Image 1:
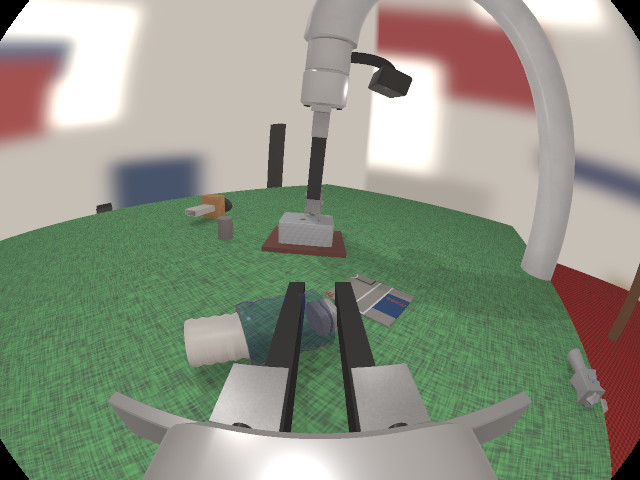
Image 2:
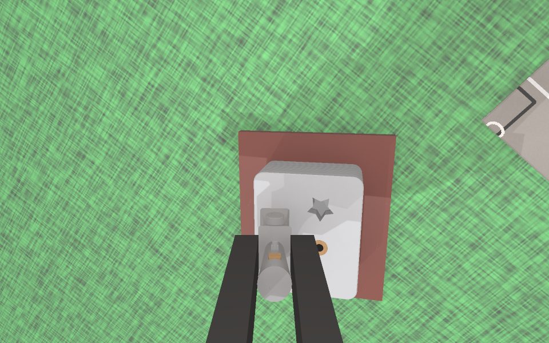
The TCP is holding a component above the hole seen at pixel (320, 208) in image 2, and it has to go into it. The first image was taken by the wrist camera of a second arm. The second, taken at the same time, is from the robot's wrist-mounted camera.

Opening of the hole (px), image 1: [320, 220]
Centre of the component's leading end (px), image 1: [312, 215]
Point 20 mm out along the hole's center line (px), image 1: [321, 204]
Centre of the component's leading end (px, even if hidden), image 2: [274, 225]
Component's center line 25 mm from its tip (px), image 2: [274, 247]
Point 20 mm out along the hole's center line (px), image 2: [316, 224]
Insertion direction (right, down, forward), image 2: [0.21, -0.25, 0.95]
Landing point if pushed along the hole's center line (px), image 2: [274, 225]
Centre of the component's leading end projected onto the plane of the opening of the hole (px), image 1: [312, 215]
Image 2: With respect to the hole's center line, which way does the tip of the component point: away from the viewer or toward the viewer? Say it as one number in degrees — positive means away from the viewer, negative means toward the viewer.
6
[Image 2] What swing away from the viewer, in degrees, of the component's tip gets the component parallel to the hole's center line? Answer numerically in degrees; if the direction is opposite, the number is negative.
-6
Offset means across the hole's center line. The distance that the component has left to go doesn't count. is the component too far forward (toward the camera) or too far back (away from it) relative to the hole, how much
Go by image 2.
too far back, 17.4 mm
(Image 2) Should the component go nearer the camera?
Yes
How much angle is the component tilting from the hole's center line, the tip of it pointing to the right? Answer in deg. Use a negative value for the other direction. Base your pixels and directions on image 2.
-11
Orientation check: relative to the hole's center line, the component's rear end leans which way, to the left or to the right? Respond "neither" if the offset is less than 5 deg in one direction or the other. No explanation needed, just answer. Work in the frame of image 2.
Right
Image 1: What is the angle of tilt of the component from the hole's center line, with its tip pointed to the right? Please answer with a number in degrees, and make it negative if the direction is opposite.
-1
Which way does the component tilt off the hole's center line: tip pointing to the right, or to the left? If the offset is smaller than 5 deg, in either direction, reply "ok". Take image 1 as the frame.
ok
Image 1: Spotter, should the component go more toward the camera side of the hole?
Yes
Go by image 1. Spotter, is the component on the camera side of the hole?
No
